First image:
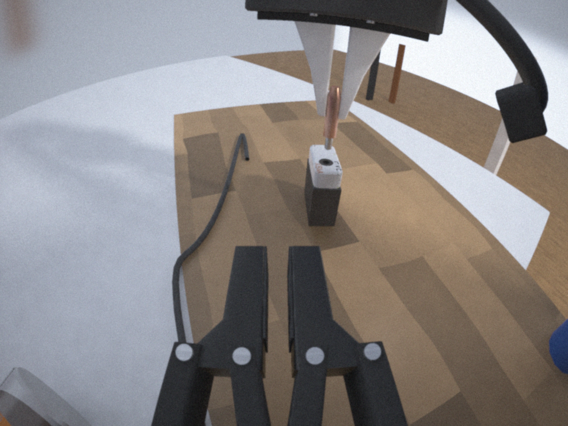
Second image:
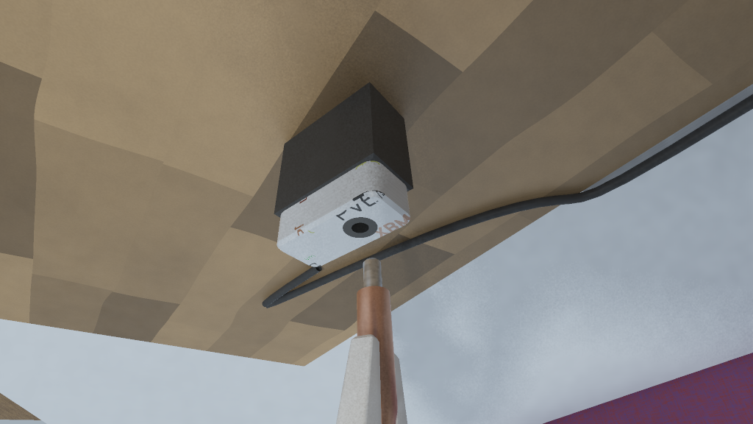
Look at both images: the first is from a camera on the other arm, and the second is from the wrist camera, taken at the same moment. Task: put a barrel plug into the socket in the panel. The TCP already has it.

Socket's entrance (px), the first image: (326, 162)
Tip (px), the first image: (327, 148)
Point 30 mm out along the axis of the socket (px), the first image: (330, 127)
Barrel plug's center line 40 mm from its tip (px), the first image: (334, 98)
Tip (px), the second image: (371, 261)
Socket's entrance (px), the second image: (360, 227)
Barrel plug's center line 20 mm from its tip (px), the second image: (374, 323)
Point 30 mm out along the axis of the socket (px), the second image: (362, 313)
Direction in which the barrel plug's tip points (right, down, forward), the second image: [-0.04, -0.79, 0.62]
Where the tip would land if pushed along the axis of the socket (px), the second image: (370, 224)
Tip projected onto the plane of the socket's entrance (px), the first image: (325, 164)
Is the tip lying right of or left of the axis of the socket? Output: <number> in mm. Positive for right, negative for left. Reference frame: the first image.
0
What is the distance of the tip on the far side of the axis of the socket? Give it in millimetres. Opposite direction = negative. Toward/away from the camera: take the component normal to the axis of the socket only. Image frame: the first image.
-4
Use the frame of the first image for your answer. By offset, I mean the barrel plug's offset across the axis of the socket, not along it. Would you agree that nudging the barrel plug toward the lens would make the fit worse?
Yes
